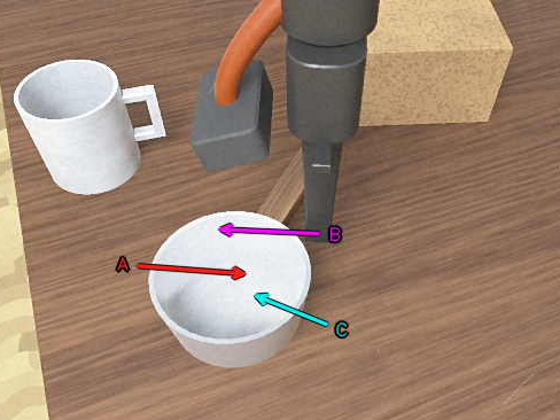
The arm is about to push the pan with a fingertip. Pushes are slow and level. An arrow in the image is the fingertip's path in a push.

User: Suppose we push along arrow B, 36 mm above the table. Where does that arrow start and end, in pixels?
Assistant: From (318, 233) to (221, 229)

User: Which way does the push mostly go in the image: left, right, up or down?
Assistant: left

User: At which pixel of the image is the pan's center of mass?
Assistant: (240, 286)

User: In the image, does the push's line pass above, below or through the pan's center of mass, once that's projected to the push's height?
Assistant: Above it

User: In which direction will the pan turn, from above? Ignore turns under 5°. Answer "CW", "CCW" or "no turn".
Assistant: CCW
